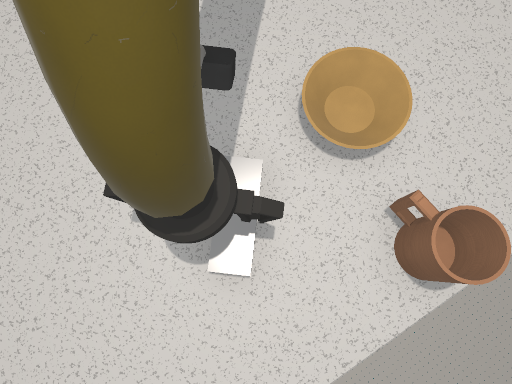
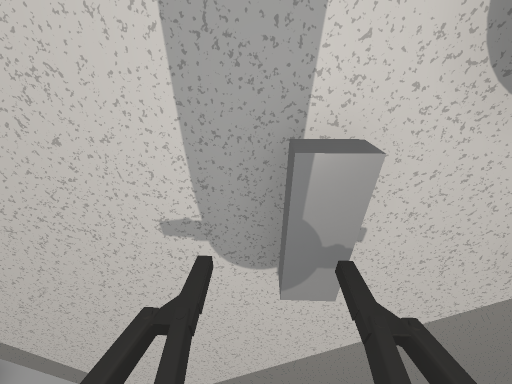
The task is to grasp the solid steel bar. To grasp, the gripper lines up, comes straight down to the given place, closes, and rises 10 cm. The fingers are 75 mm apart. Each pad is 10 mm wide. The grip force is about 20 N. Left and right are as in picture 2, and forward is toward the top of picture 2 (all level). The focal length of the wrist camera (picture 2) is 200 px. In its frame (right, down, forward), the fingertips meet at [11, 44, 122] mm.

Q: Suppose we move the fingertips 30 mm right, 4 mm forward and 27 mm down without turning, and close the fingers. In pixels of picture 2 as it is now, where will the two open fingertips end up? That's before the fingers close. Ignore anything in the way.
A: [261, 228] and [368, 232]

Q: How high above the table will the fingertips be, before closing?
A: 11 mm

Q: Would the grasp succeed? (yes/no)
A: yes

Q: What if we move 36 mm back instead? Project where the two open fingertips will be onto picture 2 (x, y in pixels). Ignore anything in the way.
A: [218, 296] and [325, 300]

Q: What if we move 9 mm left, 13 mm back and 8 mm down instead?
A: [204, 264] and [314, 268]

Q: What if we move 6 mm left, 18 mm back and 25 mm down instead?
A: [214, 250] and [312, 253]

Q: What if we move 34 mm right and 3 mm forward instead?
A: [269, 259] and [396, 264]
